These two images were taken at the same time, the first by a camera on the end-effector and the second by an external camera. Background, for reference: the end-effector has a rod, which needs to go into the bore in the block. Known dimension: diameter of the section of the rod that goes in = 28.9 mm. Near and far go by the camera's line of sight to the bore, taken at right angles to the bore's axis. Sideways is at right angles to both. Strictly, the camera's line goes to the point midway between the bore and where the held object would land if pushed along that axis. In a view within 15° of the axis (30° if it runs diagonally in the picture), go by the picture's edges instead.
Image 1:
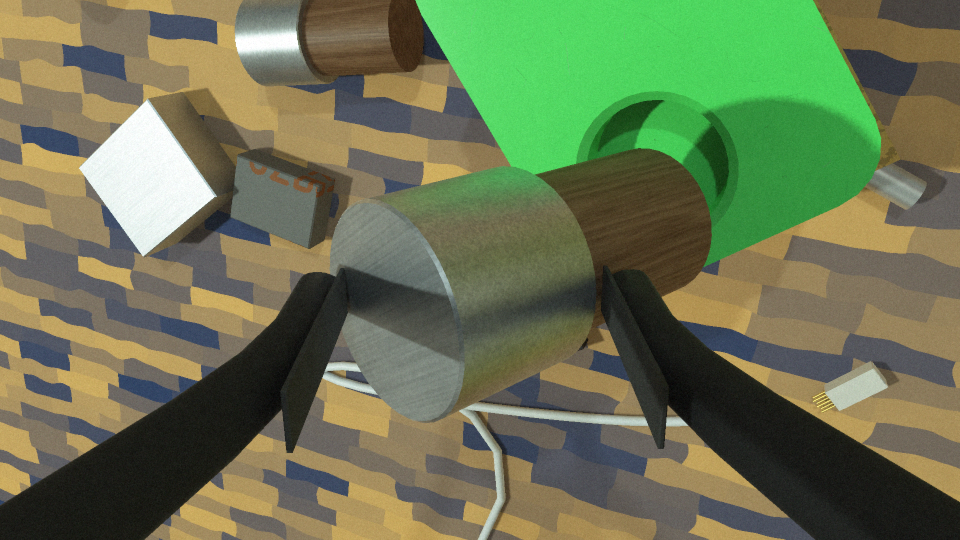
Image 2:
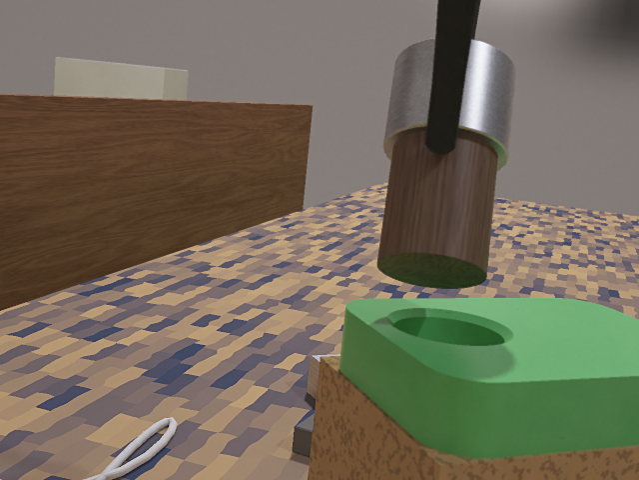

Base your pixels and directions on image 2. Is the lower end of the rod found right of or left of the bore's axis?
left
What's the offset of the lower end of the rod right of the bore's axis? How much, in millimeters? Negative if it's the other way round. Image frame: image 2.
-7
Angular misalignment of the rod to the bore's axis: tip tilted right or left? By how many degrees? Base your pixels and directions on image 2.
right, 1°
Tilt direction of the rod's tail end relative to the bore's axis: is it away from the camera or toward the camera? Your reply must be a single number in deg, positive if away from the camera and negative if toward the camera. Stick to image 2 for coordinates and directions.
+30
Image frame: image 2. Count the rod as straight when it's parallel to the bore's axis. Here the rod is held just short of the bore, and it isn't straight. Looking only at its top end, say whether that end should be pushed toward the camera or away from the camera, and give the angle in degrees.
Toward the camera, 30°
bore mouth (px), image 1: (654,172)
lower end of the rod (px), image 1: (647,221)
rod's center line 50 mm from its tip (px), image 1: (446,293)
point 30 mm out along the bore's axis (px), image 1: (630,211)
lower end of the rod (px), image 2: (431,271)
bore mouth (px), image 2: (449,325)
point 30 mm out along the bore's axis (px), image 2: (464,214)
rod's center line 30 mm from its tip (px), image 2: (443,168)
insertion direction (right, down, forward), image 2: [-0.10, 0.98, 0.18]
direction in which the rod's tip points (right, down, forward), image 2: [-0.15, 0.93, -0.33]
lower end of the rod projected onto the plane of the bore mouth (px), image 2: (424,323)
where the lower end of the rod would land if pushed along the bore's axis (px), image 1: (657,203)
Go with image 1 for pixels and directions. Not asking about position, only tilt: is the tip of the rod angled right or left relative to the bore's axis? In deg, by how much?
right, 26°
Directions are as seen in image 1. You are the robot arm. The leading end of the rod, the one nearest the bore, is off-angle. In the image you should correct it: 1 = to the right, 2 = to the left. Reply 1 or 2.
2
